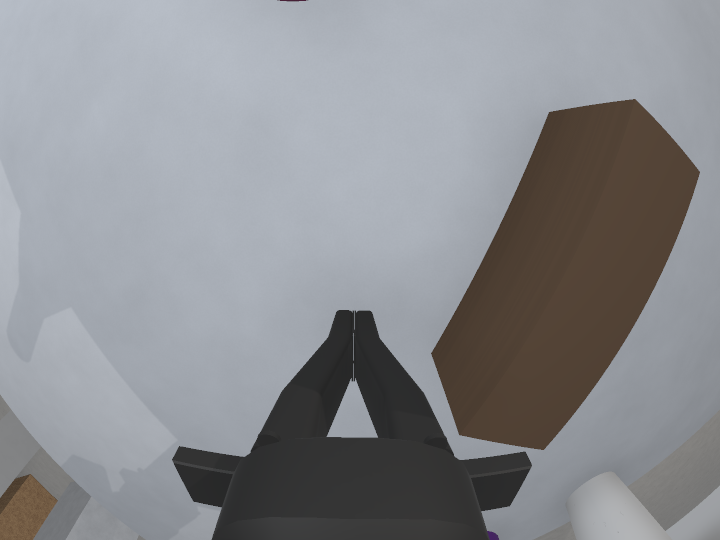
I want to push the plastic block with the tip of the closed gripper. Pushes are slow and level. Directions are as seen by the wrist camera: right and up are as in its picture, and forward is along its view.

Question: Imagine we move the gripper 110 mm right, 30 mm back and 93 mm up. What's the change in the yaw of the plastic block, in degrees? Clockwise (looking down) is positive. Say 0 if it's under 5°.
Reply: 18

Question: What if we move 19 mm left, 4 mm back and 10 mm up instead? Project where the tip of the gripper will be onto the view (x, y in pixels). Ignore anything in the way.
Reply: (310, 311)
